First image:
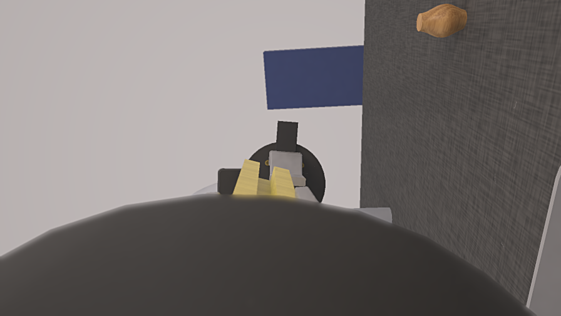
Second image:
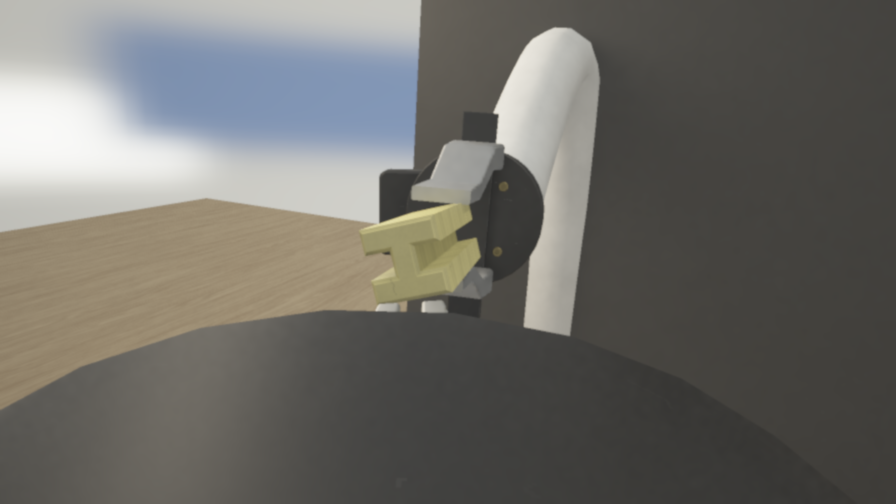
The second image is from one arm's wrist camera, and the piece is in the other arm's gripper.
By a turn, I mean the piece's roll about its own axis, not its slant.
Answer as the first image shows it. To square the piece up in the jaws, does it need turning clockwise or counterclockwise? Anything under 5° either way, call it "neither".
counterclockwise
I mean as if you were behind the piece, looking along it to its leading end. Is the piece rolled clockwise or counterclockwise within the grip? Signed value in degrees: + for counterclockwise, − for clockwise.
-18
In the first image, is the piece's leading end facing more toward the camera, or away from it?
away
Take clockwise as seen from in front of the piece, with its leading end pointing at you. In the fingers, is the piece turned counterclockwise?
yes
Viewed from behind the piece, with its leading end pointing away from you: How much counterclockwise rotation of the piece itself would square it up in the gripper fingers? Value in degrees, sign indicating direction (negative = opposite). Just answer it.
18
